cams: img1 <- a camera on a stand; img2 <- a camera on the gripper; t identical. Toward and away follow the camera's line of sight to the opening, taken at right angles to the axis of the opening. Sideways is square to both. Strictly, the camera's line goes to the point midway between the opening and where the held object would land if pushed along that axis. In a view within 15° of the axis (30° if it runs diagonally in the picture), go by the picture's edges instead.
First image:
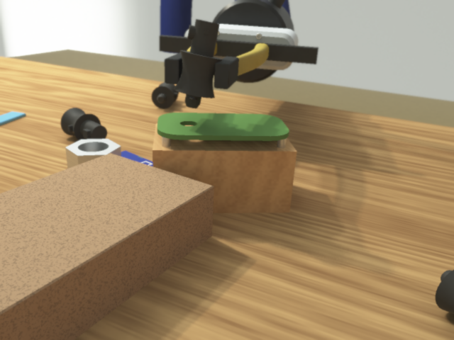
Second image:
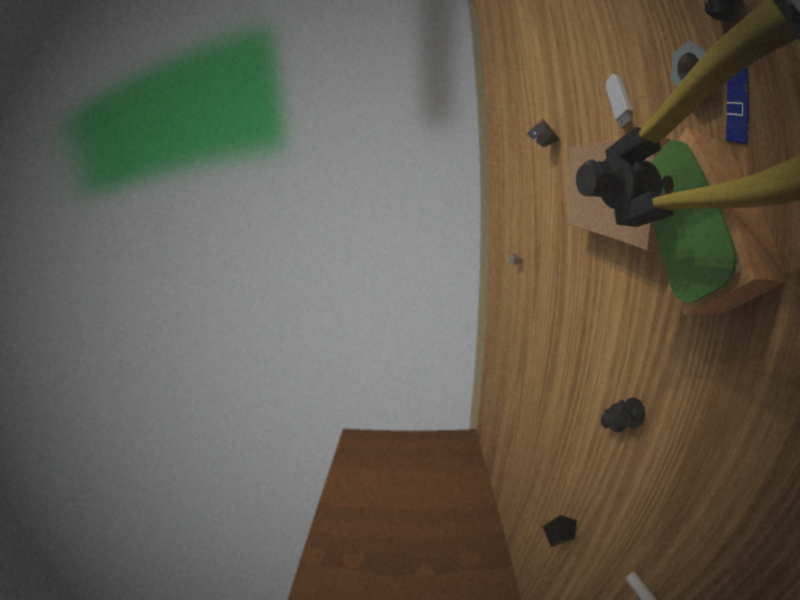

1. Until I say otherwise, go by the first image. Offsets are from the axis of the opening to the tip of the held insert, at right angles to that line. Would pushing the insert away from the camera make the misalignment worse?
No
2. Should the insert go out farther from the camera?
Yes
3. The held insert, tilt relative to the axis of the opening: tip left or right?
left
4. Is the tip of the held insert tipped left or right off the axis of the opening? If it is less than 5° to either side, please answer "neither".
left
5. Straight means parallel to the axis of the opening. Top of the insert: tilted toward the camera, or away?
Away
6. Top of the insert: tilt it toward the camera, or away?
Toward
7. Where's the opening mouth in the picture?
[188, 123]
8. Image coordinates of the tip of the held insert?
[191, 107]
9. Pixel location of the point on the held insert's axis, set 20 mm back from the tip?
[198, 73]
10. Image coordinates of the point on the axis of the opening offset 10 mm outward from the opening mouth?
[189, 107]
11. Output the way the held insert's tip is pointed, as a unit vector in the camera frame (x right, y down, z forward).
[-0.21, 0.94, 0.28]
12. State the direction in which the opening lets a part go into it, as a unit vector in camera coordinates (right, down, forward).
[-0.05, 0.92, 0.39]
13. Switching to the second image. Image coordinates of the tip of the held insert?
[653, 185]
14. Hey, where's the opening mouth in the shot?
[667, 185]
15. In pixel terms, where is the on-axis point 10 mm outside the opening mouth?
[654, 182]
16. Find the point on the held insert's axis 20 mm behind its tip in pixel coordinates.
[628, 183]
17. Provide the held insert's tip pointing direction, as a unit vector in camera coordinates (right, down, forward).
[0.99, -0.14, 0.10]
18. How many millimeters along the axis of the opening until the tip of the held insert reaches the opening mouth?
10 mm
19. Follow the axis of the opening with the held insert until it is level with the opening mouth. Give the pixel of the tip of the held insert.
[666, 188]
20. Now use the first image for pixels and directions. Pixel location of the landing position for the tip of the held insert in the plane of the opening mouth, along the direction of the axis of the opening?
[191, 124]
